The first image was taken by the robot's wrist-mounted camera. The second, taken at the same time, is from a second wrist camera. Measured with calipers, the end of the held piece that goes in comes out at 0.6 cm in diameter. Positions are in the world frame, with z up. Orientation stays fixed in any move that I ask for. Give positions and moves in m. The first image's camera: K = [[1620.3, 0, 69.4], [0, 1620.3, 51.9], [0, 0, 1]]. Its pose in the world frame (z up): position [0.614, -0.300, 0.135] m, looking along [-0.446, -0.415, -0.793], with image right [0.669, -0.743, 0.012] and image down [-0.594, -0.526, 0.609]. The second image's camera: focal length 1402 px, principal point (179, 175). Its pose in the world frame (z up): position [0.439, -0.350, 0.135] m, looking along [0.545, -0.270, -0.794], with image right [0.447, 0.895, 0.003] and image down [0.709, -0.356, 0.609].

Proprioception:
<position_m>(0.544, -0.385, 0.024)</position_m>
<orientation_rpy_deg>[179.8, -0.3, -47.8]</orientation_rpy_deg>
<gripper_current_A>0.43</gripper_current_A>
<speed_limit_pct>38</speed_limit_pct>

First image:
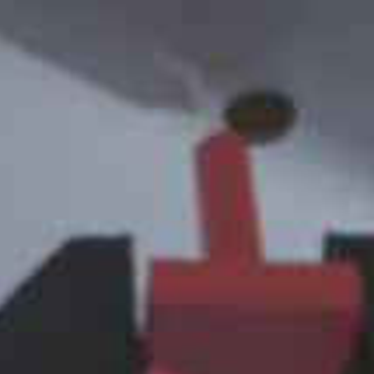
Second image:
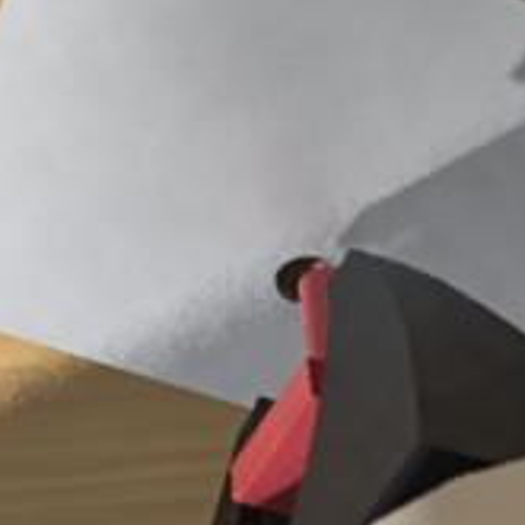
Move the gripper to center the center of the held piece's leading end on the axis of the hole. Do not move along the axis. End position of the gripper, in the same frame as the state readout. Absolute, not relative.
(0.547, -0.388, 0.024)
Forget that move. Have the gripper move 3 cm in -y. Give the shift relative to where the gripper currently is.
(0.000, -0.030, 0.000)
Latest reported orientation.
[179.8, -0.3, -47.8]
